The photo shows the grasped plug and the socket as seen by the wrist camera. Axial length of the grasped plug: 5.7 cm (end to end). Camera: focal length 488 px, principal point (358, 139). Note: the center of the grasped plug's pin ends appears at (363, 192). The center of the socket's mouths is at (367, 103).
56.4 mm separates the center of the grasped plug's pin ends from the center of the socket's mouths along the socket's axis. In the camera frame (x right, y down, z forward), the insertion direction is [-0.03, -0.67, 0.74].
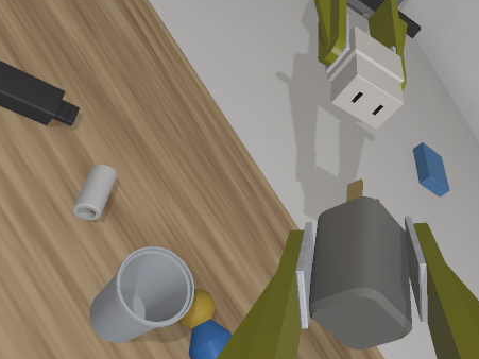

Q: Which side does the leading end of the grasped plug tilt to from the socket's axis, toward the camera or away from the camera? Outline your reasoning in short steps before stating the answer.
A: Leading end at (363, 192)
50 mm back along its center line: (360, 305)
If it were straight, that would be at (369, 309)
The difference has a component of 3.6 px toward the camera
At about 1.61 px/mm, that's 3.6 / 1.61 = 2.2 mm
Its rear end leans asin(2.2 / 50) = 3° that way, so its leading end points away from the camera
So: Away
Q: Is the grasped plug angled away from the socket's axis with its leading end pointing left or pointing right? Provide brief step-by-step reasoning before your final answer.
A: Leading end at (363, 192)
50 mm back along its center line: (360, 305)
If it were straight, that would be at (369, 309)
The difference has a component of 8.4 px left
At about 3.14 px/mm, that's 8.4 / 3.14 = 2.7 mm
Its rear end leans asin(2.7 / 50) = 3° that way, so its leading end points right
So: Right
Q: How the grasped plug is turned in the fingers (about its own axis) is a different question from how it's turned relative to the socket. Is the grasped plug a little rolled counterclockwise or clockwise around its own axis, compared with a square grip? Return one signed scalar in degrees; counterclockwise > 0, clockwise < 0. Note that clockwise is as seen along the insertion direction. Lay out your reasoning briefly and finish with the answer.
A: Across its leading end, its midline runs from (357, 194) to (370, 189)
Square in the fingers, that would run from (355, 192) to (371, 192)
So it's rolled about 30° counterclockwise
So: 30
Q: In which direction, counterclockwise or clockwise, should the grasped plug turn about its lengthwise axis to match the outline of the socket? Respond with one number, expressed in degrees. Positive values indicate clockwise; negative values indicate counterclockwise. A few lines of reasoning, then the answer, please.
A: Across its leading end, its midline runs from (357, 194) to (370, 189)
Matched to the socket, that would run from (359, 196) to (368, 187)
So it's rolled about 20° clockwise
So: -20
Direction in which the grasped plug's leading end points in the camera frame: [0.03, -0.64, 0.77]
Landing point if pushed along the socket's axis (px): (359, 104)
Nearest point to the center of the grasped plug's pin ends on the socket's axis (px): (373, 191)
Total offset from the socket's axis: 3.8 mm
